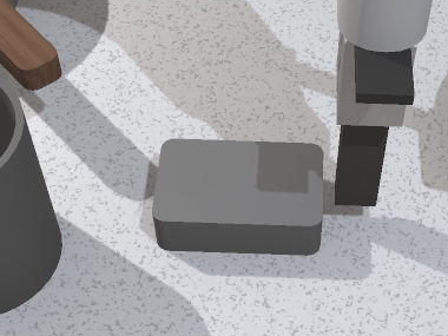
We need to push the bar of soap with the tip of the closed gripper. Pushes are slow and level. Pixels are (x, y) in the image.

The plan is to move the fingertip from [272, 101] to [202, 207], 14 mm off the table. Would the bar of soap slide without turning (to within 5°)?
No.
